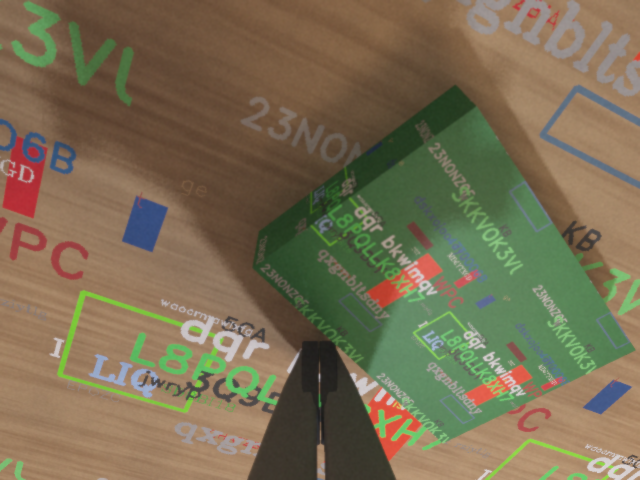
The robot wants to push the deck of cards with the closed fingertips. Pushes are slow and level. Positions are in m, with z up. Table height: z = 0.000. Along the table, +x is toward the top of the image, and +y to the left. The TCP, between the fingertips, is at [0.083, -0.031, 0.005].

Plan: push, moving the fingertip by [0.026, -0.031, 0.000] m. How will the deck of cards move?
It slides along with almost no turn.
